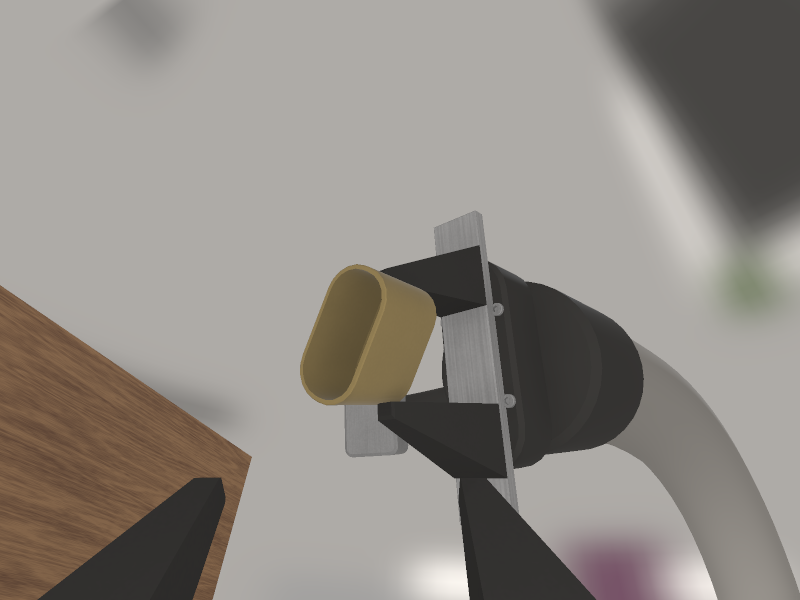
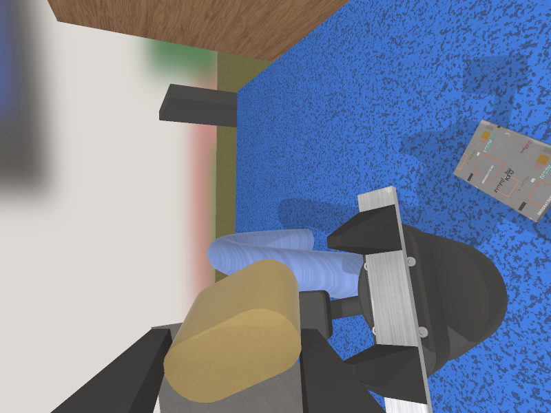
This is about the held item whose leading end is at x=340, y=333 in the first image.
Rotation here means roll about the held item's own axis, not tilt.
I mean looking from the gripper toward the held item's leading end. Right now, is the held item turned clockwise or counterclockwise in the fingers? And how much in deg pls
30° counterclockwise
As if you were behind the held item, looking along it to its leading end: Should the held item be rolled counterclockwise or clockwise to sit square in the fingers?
Clockwise
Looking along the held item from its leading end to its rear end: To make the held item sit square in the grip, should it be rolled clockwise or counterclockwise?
Counterclockwise
